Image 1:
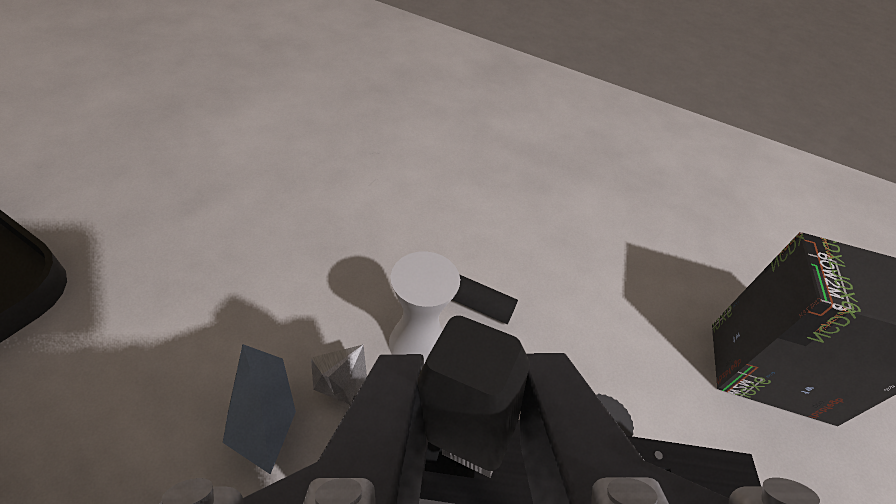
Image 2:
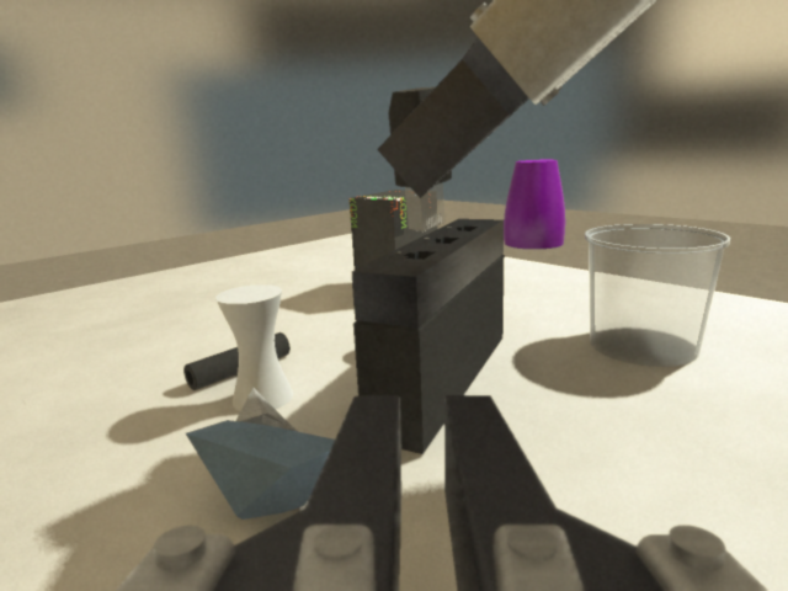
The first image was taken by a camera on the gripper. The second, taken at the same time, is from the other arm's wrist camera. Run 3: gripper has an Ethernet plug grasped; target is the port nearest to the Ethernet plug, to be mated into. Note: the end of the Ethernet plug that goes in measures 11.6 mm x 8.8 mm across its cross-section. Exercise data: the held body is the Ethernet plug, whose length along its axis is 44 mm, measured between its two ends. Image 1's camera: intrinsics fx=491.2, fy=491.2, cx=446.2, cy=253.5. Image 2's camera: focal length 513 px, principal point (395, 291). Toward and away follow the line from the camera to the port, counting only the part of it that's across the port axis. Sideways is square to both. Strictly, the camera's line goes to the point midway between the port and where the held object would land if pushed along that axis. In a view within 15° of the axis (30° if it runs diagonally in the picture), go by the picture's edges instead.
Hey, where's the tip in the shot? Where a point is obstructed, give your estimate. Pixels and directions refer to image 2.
(427, 226)
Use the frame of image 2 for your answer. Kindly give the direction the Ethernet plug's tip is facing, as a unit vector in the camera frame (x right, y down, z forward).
[0.10, 0.91, 0.41]
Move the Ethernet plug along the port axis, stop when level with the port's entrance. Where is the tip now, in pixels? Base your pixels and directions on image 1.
(466, 466)
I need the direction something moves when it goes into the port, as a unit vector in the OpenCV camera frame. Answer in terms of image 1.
[-0.11, 0.65, 0.75]
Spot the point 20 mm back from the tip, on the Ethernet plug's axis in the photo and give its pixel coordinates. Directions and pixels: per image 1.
(472, 415)
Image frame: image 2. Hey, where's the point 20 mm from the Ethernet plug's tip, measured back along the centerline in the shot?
(422, 167)
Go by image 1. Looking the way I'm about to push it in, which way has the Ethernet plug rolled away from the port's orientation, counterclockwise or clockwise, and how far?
Clockwise, 20°.
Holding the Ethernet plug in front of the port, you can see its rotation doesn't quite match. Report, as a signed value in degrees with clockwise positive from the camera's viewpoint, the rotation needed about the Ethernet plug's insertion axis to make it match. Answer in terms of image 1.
-20 degrees
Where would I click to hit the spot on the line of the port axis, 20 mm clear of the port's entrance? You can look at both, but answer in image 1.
(461, 427)
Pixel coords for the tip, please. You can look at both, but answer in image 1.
(471, 452)
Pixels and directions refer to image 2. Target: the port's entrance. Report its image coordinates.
(421, 255)
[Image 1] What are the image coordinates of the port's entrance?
(450, 459)
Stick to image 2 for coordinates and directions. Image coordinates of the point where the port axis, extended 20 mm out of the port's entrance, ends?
(419, 196)
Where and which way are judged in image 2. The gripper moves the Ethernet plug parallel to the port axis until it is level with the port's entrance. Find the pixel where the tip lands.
(427, 252)
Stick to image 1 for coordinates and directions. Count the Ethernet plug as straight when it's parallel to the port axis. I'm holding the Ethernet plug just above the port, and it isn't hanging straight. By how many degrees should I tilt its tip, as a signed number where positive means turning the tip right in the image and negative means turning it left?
-7°
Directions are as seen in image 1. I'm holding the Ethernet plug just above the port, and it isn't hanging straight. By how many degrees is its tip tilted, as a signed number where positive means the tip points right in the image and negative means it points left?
7°
